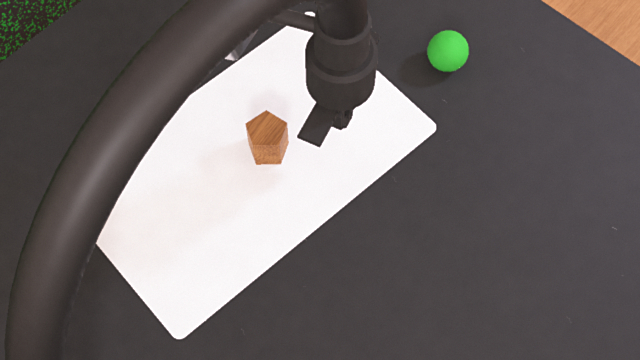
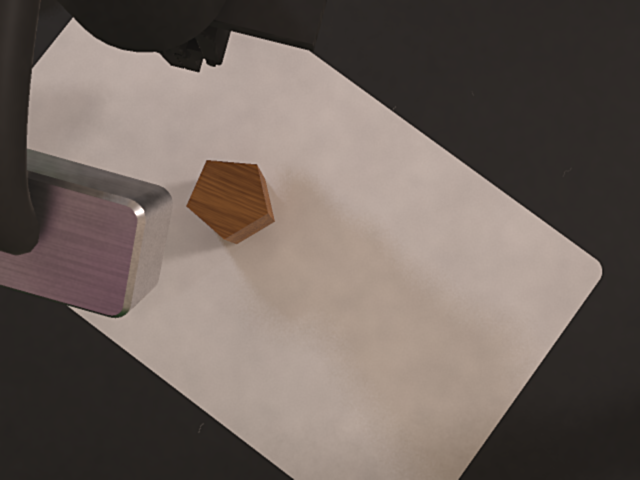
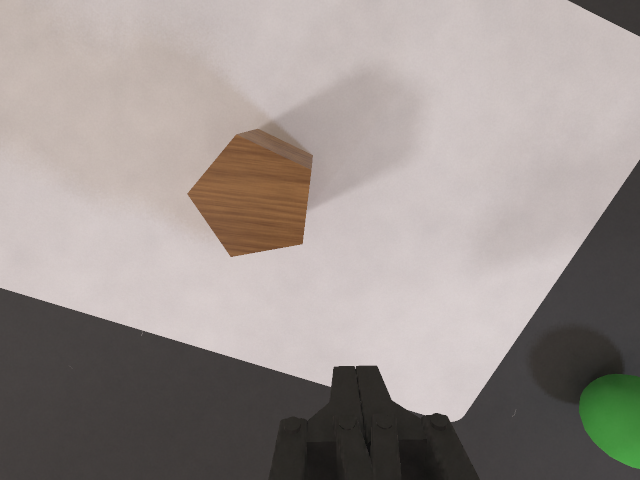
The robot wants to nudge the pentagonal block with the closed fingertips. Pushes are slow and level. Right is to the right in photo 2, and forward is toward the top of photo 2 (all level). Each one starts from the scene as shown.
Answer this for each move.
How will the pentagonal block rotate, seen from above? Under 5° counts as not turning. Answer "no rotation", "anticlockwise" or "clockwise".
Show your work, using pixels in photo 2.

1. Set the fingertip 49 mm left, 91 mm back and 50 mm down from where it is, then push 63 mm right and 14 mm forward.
Center of mass: (234, 202)
Path: (125, 234) to (233, 210)
Looking along the push, its line passes 3 mm right of the center of mass.
That leaves almost no lever to turn it.
Answer: no rotation

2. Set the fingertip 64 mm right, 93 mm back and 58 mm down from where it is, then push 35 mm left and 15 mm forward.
Center of mass: (234, 202)
Path: (319, 239) to (261, 214)
The line of the push goes through the center of mass.
That leaves almost no lever to turn it.
Answer: no rotation

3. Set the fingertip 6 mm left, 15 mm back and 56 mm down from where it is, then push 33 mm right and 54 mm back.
Center of mass: (234, 202)
Path: (202, 111) to (255, 200)
Looking along the push, its line passes 10 mm left of the center of mass.
Pushing on the left turns it clockwise.
Answer: clockwise

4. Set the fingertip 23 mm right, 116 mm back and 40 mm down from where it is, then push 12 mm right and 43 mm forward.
Center of mass: (234, 202)
Path: (244, 278) to (266, 201)
Looking along the push, its line passes 17 mm right of the center of mass.
Pushing on the right turns it counterclockwise.
Answer: anticlockwise
